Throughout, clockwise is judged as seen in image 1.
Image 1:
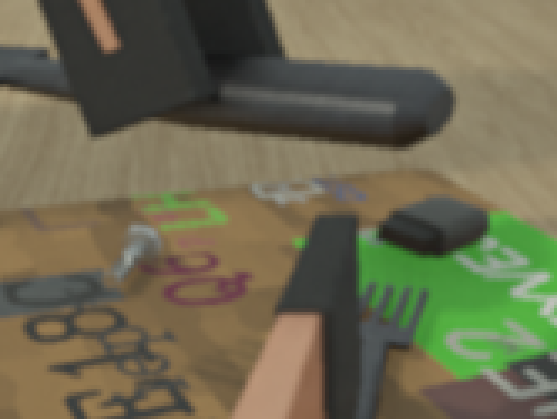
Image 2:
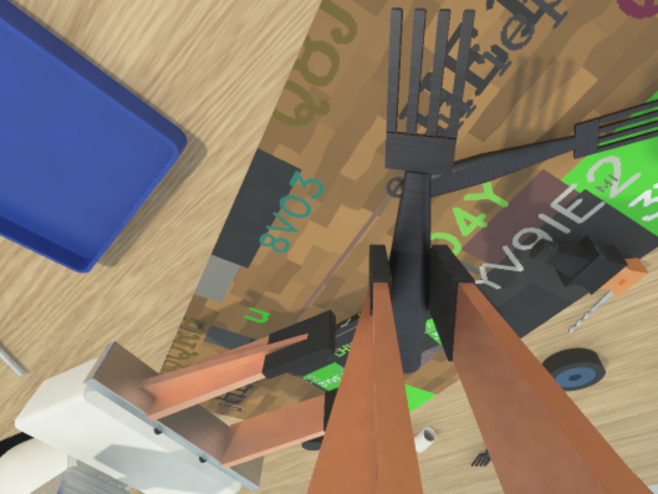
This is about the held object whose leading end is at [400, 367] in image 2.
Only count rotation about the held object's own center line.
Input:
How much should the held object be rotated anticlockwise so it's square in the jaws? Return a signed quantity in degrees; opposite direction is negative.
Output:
-16
